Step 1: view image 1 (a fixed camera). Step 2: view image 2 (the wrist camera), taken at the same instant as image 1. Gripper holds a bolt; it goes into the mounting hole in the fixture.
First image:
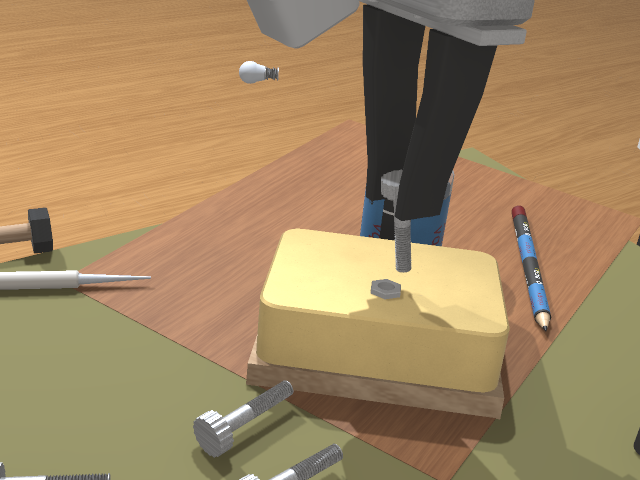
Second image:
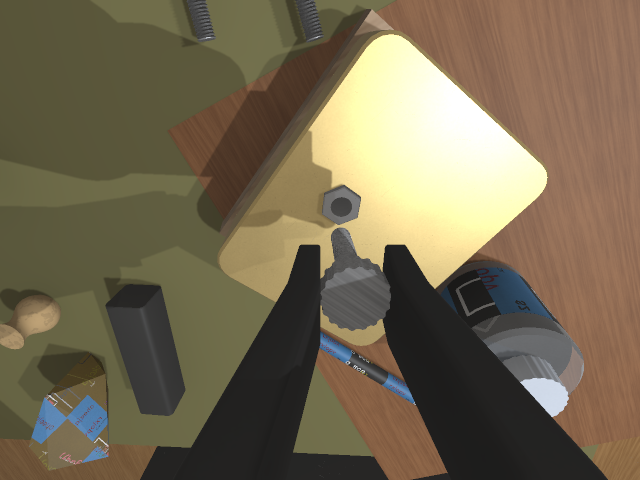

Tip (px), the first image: (403, 269)
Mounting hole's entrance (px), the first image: (386, 286)
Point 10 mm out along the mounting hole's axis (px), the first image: (388, 268)
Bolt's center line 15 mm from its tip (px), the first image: (402, 242)
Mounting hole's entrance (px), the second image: (341, 207)
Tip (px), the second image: (340, 236)
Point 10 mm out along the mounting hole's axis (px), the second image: (342, 218)
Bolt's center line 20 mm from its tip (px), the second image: (345, 256)
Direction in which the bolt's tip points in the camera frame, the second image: [-0.03, -0.34, 0.94]
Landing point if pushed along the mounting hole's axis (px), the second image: (339, 226)
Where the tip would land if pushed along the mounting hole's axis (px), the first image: (401, 283)

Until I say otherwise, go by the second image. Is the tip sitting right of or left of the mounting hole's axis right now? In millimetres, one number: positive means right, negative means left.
-1.6

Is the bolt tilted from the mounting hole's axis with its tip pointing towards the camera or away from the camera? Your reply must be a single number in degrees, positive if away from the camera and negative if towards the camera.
9

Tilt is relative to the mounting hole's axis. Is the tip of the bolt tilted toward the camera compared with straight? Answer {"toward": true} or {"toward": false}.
{"toward": false}

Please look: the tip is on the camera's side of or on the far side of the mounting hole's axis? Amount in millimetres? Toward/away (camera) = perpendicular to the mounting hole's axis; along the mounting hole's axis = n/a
8.8 mm to the far side

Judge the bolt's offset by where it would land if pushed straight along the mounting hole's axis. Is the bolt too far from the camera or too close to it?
Too far from the camera, by 8.8 mm.

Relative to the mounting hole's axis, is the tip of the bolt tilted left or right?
Left

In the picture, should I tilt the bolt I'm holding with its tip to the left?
No
